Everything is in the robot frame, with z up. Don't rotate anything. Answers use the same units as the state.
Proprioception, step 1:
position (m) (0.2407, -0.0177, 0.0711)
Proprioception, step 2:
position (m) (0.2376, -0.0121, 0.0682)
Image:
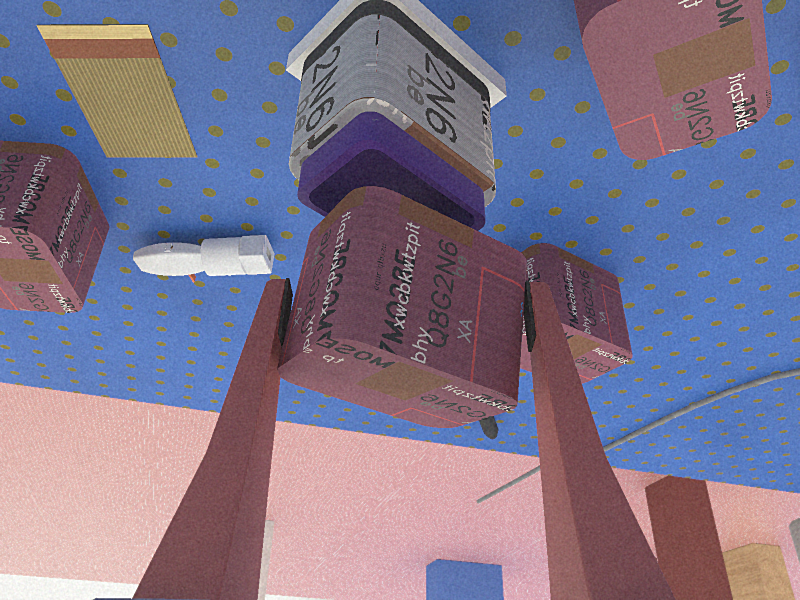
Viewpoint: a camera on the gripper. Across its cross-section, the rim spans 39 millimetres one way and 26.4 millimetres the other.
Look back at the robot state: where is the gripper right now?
(0.2376, -0.0121, 0.0682)

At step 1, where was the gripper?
(0.2407, -0.0177, 0.0711)

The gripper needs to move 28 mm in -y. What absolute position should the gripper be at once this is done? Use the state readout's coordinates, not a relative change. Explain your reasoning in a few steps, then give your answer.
Now at (0.2376, -0.0121, 0.0682)
Move by (0.0000, -0.0280, 0.0000)
x: 0.2376 + 0.0000 = 0.2376
y: -0.0121 - 0.0280 = -0.0401
z: 0.0682 + 0.0000 = 0.0682
So: (0.2376, -0.0401, 0.0682)

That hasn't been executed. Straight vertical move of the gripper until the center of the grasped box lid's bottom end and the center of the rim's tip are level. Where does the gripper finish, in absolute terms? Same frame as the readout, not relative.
(0.2376, -0.0121, 0.0609)
